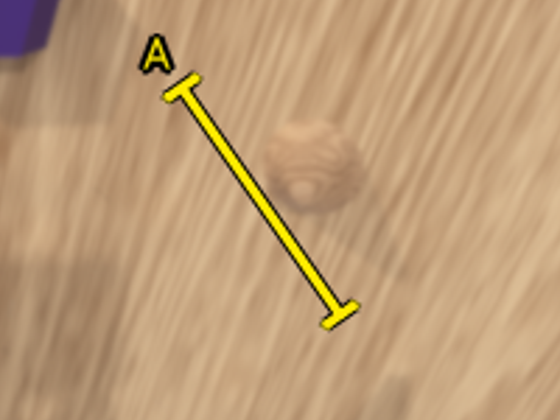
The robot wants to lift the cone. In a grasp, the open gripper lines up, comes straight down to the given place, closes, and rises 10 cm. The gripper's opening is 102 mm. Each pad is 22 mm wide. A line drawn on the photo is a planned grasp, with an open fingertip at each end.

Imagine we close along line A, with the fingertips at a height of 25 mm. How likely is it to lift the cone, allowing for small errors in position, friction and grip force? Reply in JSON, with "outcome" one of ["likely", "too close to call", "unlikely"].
{"outcome": "unlikely"}
